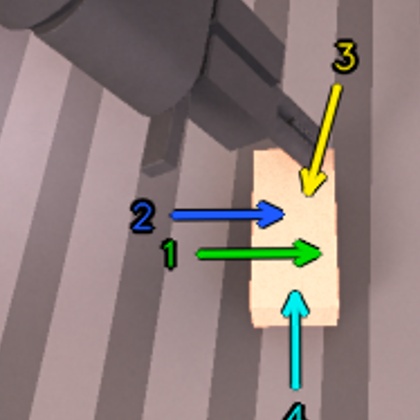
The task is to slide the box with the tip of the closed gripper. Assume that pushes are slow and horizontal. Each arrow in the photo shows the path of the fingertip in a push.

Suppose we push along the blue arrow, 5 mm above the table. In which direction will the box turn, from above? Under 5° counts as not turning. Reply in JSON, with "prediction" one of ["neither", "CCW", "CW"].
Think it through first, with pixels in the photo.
The push goes from (174, 215) to (279, 214).
In the photo, it goes mostly right.
The center of mass is at (294, 235). Projected to the push's height, it's at (294, 241).
The push's line passes above the center of mass.
Pushing right, above the center of mass, turns it clockwise.
Answer: {"prediction": "CW"}
